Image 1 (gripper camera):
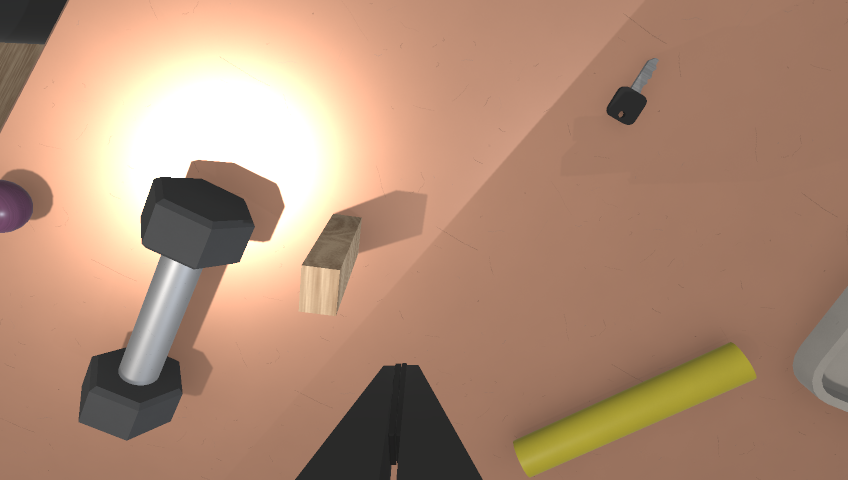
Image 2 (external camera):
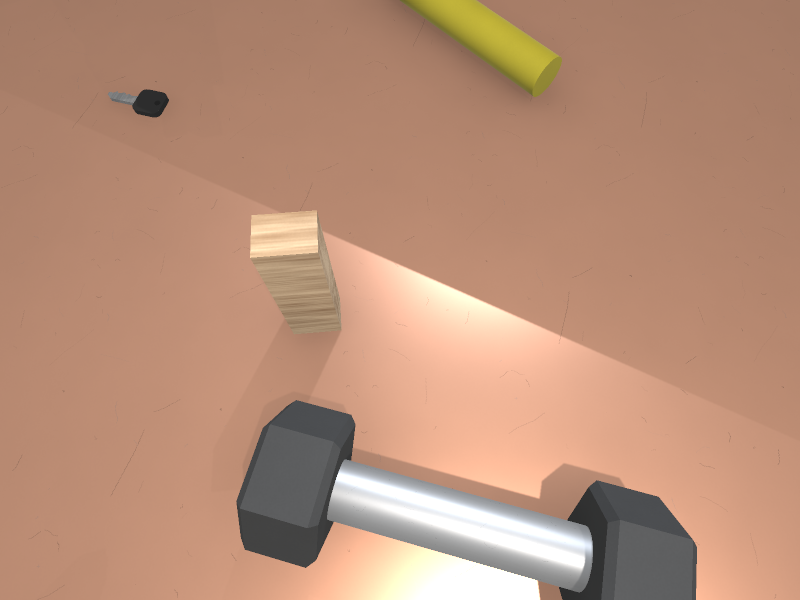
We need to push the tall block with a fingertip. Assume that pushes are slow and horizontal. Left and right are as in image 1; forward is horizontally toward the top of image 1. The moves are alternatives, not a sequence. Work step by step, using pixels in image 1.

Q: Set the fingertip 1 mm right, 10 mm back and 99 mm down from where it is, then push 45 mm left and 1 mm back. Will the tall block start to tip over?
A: Center of mass: (334, 258)
Path: (412, 276) to (323, 277)
The push is 69 mm up, and the edge of the base is 9 mm past the center of mass.
Tipping takes table friction over about 0.1, and most tables have more.
Answer: Yes

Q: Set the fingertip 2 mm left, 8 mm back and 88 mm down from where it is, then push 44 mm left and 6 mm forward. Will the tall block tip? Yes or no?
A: Center of mass: (334, 258)
Path: (407, 282) to (314, 270)
The push is 80 mm up, and the edge of the base is 11 mm past the center of mass.
Tipping takes table friction over about 0.1, and most tables have more.
Answer: Yes

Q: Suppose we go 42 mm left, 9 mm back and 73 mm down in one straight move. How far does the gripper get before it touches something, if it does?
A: Path of the gripper's tip: (401, 376) to (318, 297)
Height above the table: 168 mm to 94 mm
Nothing is in the way.
Answer: All the way
